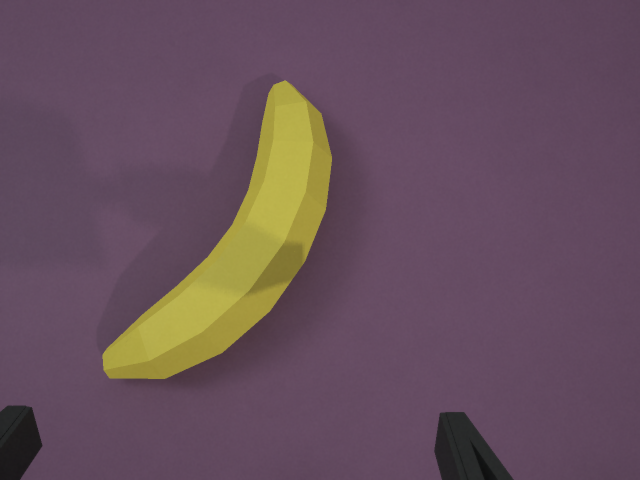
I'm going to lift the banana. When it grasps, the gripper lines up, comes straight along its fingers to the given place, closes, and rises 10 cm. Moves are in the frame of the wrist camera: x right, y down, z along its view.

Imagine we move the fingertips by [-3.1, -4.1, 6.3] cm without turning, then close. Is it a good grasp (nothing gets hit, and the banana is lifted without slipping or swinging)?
No.

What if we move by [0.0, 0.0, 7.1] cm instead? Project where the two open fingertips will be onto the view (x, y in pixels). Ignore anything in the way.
[142, 356] and [393, 360]
